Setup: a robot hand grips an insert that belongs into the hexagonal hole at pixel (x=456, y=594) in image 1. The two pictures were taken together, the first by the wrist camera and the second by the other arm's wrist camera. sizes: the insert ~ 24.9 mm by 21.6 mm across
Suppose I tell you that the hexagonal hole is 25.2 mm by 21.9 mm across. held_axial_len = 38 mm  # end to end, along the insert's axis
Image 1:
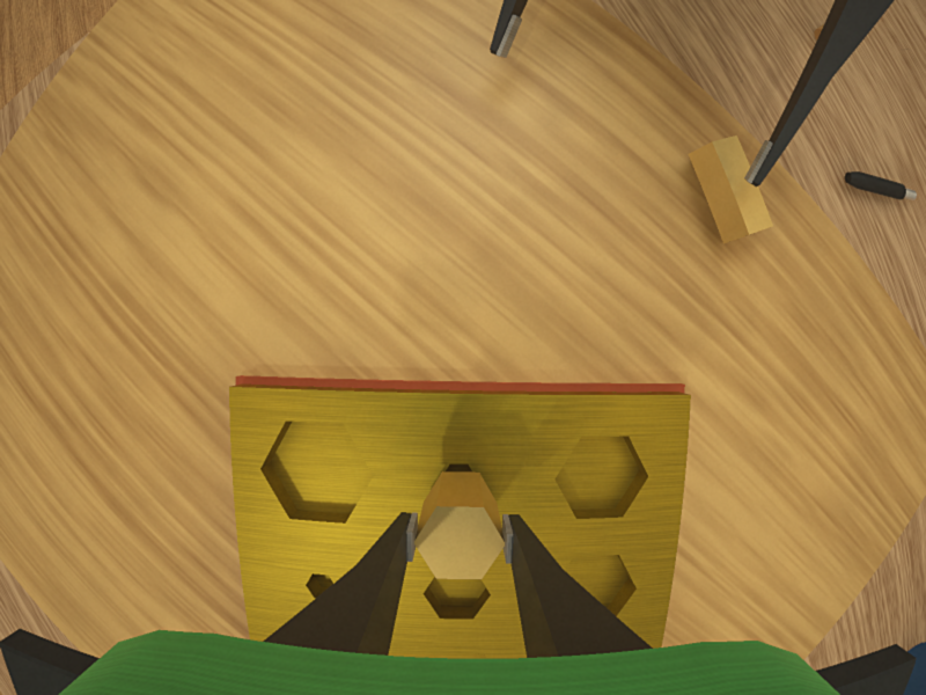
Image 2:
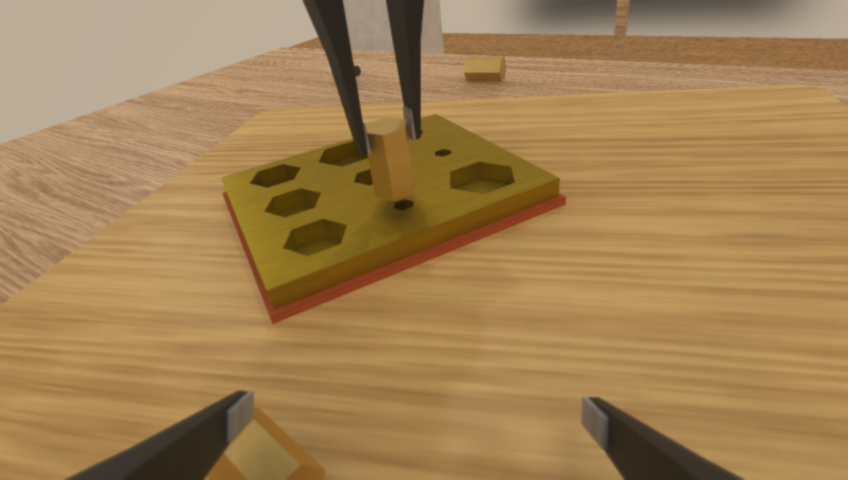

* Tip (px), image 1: [460, 502]
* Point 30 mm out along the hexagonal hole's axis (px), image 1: [455, 636]
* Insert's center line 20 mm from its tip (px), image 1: [459, 522]
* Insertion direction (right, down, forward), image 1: [0.00, -0.02, 1.00]
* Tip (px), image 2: [395, 190]
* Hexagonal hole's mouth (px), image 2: [372, 176]
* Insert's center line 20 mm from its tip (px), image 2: [390, 157]
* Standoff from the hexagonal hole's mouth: 0.007 m
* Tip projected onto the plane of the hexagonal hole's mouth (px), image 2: [397, 200]
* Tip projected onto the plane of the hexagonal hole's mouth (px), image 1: [460, 496]
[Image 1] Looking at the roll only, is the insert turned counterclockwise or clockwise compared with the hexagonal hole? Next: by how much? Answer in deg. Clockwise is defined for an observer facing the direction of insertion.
0.0 degrees
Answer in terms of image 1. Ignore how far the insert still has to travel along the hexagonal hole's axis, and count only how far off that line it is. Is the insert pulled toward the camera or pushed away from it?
pulled
